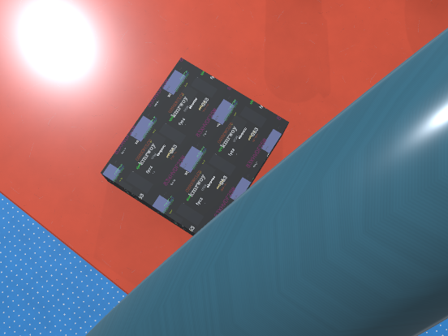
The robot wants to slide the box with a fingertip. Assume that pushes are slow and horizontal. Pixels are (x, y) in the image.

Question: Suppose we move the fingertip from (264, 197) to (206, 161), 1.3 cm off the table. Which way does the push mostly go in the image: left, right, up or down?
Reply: left

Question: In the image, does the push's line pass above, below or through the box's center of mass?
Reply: Through it

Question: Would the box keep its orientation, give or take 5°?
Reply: Yes
